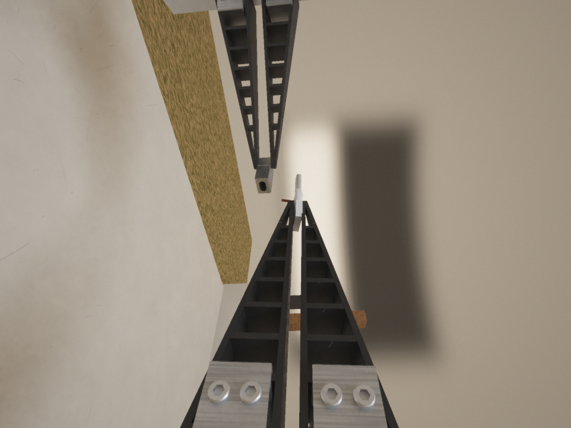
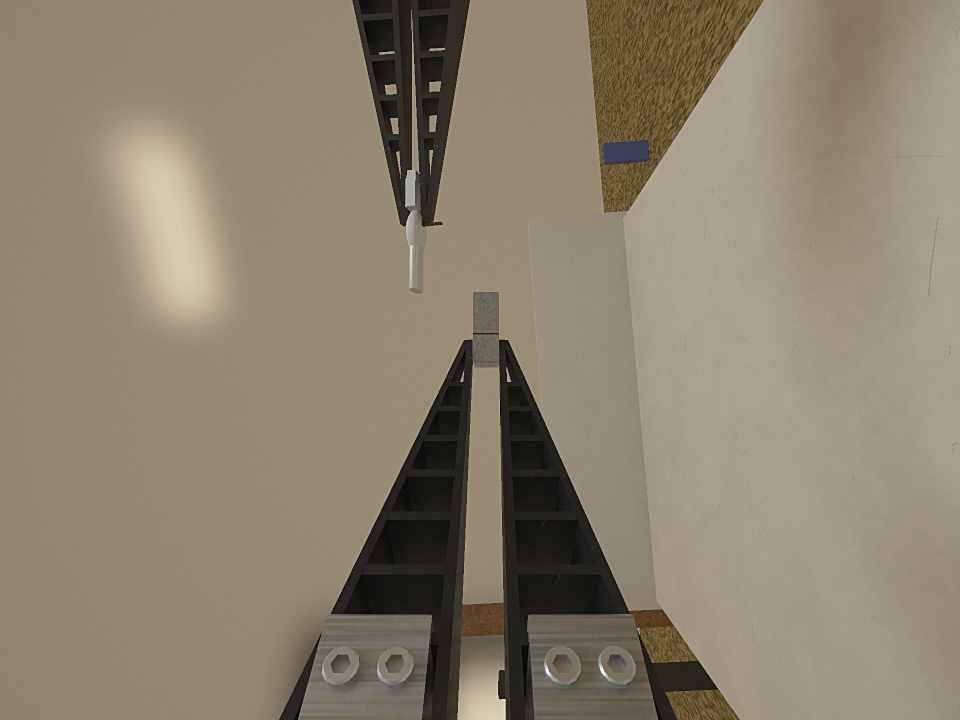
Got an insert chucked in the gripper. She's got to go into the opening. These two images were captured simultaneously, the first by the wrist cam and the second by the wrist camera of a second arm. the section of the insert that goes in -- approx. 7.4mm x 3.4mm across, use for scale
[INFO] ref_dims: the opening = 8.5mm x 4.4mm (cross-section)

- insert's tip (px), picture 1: (298, 178)
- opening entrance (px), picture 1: (262, 186)
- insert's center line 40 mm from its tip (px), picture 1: (297, 222)
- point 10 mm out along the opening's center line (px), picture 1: (261, 196)
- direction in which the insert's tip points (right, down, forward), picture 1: [0.03, -0.68, 0.73]
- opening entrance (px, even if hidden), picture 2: (486, 296)
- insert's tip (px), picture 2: (416, 290)
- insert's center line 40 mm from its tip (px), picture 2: (417, 182)
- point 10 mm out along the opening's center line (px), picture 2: (486, 269)
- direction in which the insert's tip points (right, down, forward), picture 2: [0.01, 0.99, -0.14]
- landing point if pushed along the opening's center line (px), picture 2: (416, 292)
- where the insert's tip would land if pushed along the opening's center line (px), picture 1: (298, 177)
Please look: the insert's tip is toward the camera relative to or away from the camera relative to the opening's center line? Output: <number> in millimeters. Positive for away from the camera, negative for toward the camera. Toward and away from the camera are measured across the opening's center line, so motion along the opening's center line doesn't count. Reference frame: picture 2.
-4
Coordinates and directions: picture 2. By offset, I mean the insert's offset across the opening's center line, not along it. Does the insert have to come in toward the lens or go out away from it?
out
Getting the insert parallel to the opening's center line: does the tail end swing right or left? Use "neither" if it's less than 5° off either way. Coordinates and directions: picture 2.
neither
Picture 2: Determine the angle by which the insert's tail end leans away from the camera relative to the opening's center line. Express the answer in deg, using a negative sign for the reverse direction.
-1
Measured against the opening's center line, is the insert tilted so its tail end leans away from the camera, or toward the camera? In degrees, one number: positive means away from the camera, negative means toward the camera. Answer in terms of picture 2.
-1
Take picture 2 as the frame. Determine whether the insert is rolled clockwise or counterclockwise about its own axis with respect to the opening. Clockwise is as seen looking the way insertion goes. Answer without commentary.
clockwise
